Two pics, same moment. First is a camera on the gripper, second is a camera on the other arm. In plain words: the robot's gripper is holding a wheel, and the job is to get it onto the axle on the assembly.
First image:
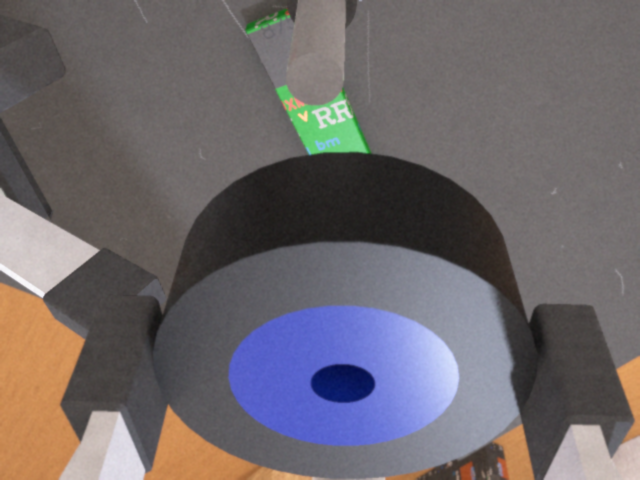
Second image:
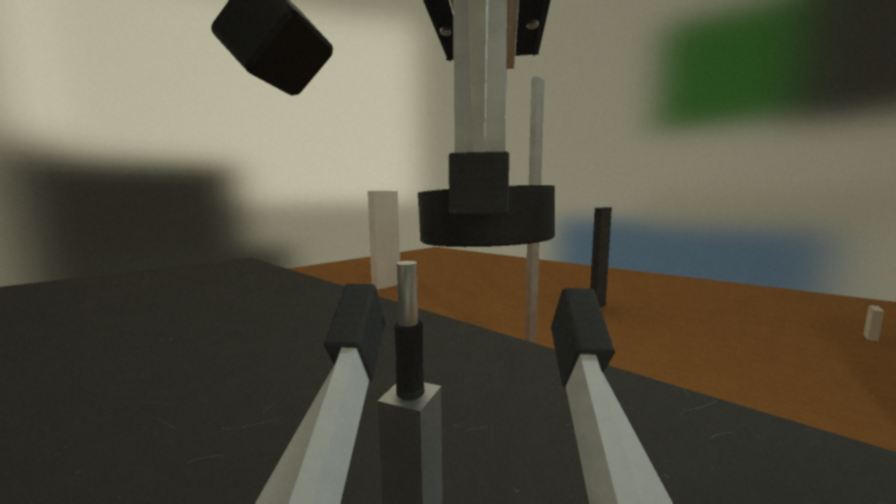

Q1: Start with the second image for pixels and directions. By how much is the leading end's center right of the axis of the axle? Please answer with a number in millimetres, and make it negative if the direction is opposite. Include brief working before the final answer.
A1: Leading end at (486, 238), axle at (406, 262)
Gap along the axis ≈ 9.9 mm
Pushed straight on, it lands at (486, 262)
Its miss has a component of 79.5 px right
Scale that way ≈ 2.37 px/mm
Offset = 79.5 / 2.37 = 33.5 mm
Answer: 33.5
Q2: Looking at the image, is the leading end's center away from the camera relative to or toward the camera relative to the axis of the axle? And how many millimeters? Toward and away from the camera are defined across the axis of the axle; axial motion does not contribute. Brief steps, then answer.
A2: The second image: leading end at (486, 238), axle at (406, 262)
The first image: leading end at (343, 285), axle at (314, 80)
Let g be the gap along the axis, d the offset away from the second image's camera, and s the offset to the right in the second image
s ≈ 33.5 mm
In the second image it looks 8.9 mm out along the axis: 0.98 g + 0.18 d - 0.02 s = 8.9
In the first image it looks 8.2 mm across the axis (right is positive): 0.96 d + 0.27 s = 8.2
Solving: g = 9.9 mm, d = -0.9 mm
Answer: 0.9 mm toward
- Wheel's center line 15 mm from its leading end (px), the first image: (343, 356)
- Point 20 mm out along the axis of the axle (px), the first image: (306, 161)
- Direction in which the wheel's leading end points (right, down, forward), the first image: [0.03, -0.65, 0.76]
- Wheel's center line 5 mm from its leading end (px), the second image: (486, 226)
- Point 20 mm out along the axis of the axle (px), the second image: (405, 215)
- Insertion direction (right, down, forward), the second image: [0.01, 0.99, 0.15]
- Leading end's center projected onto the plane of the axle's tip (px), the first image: (344, 245)
